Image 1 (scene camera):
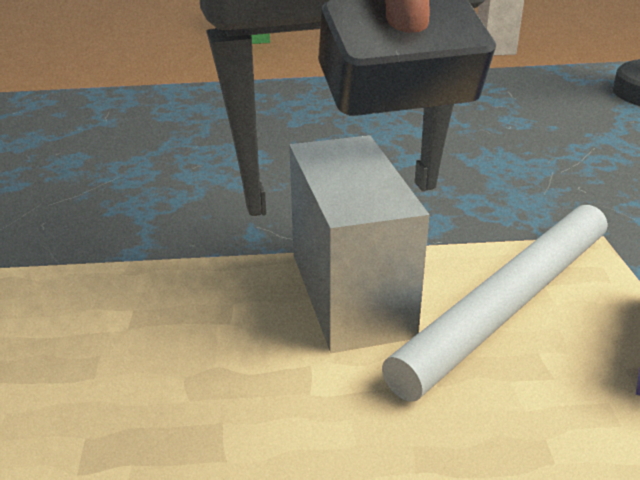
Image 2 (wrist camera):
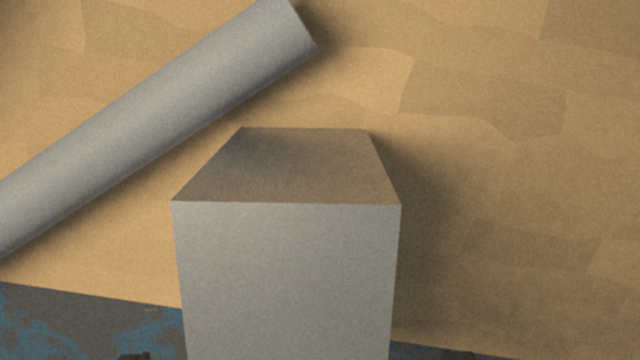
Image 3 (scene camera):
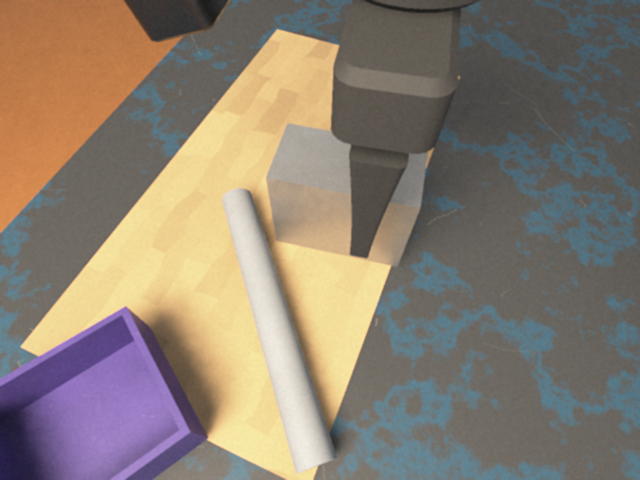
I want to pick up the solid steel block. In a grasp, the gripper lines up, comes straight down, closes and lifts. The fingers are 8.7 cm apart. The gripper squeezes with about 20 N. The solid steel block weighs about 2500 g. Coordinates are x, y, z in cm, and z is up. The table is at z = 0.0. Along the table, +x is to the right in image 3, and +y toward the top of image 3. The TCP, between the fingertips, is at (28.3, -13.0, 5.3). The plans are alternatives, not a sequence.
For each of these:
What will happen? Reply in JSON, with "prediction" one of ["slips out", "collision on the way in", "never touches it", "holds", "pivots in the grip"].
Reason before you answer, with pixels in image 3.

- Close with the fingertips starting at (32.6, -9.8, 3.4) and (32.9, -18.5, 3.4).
Open fingertips: (423, 169) and (446, 277)
Their height above the table: 3.4 cm
Way in: clear.
Between the pads: nothing. They close 0.4 cm to the side of it.
Answer: {"prediction": "never touches it"}

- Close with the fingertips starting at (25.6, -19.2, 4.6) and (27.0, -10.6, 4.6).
Open fingertips: (331, 280) and (348, 167)
Their height above the table: 4.6 cm
Way in: a finger hits the solid steel block at (359, 137).
Answer: {"prediction": "collision on the way in"}
